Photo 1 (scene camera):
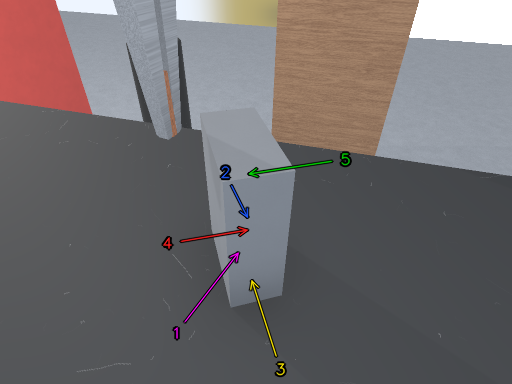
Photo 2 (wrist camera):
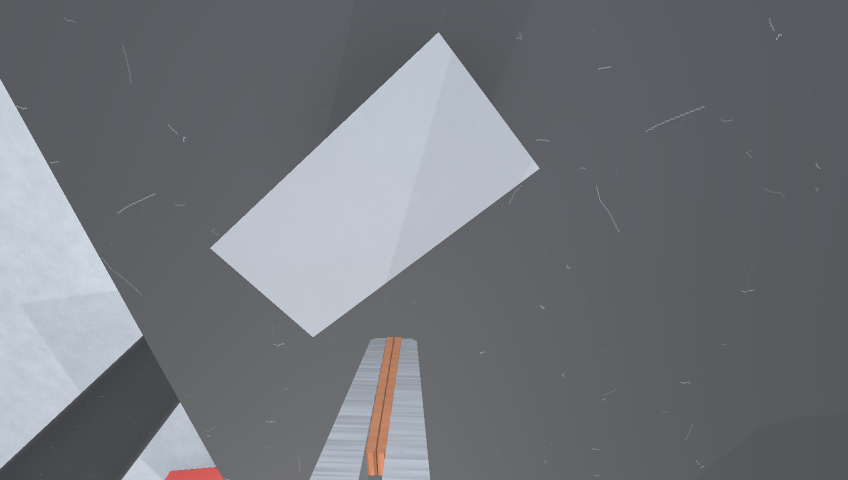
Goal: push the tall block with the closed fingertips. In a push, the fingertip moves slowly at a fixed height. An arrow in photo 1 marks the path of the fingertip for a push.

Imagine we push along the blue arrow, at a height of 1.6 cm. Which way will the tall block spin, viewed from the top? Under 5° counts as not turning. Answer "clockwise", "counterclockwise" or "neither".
clockwise
